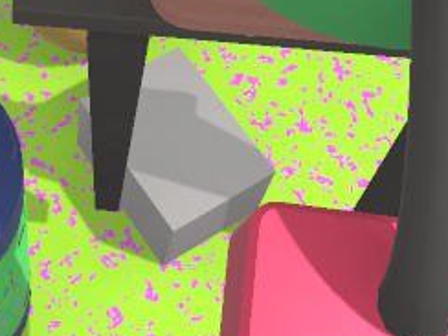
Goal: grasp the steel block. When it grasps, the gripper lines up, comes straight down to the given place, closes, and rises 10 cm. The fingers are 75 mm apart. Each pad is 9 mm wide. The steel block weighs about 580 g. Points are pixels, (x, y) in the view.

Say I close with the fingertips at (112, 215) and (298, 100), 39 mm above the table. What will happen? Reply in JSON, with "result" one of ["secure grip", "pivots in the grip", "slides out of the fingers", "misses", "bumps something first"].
{"result": "misses"}
